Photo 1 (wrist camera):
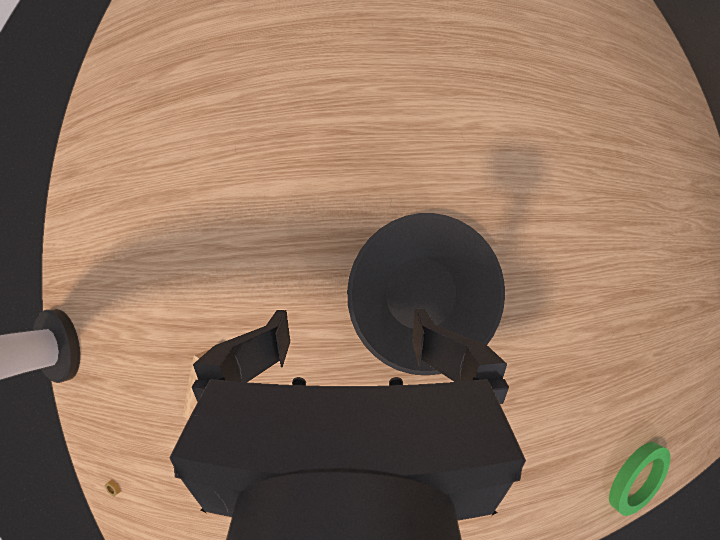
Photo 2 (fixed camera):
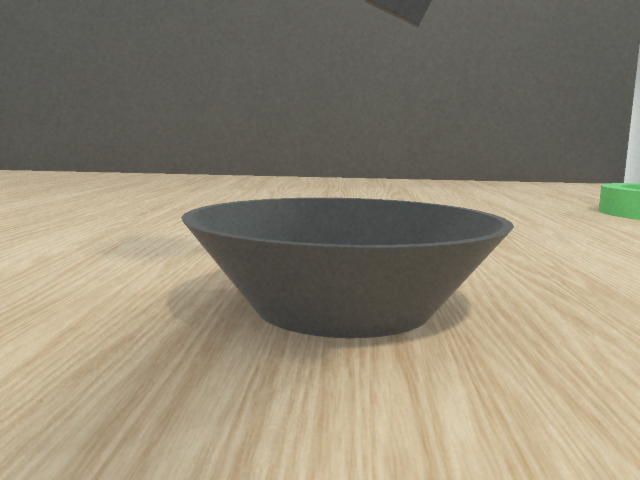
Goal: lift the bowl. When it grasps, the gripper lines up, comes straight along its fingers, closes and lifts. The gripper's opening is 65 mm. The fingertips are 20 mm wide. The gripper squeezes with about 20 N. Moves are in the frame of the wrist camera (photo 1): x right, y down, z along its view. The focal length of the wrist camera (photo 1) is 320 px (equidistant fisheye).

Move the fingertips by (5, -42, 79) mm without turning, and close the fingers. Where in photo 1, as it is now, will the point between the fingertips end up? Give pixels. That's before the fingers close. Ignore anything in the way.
(360, 253)

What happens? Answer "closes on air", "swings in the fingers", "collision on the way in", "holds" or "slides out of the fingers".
swings in the fingers
